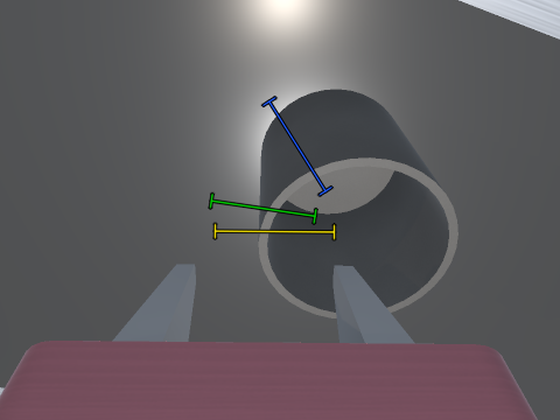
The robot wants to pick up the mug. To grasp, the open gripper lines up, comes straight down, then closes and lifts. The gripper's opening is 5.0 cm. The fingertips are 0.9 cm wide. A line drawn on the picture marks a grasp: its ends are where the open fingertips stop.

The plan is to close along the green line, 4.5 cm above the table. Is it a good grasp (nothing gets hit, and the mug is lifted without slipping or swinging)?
Yes.
